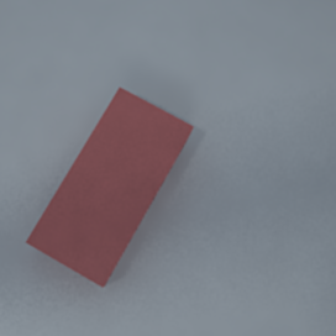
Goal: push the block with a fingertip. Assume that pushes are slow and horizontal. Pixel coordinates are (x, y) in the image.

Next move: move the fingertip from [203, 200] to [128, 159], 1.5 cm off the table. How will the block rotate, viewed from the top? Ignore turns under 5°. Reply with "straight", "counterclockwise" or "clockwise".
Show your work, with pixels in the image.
In the image, it goes mostly left.
The center of mass is at [112, 187].
The push's line passes above the center of mass.
Pushing left, above the center of mass, turns it counterclockwise.
Answer: counterclockwise
